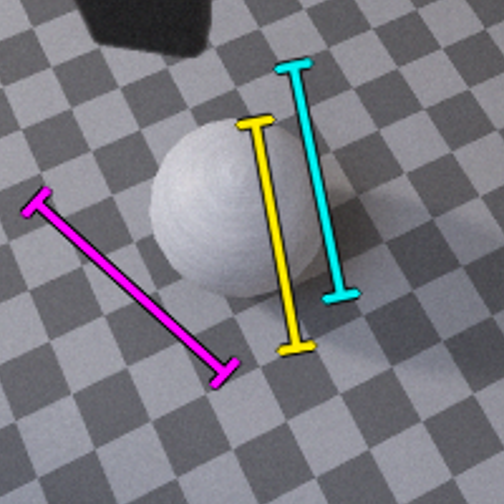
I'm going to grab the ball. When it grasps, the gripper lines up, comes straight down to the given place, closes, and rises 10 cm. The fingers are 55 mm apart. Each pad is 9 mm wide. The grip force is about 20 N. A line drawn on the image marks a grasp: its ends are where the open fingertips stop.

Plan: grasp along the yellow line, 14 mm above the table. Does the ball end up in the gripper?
Yes.
